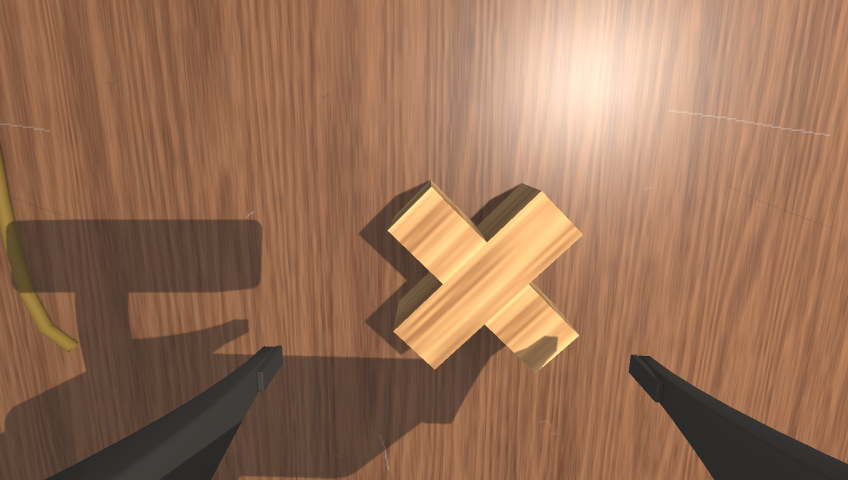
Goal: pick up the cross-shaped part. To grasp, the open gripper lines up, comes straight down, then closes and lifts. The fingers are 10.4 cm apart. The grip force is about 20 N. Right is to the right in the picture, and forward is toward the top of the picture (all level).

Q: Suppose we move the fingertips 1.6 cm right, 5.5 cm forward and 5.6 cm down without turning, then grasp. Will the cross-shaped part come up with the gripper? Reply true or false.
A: false
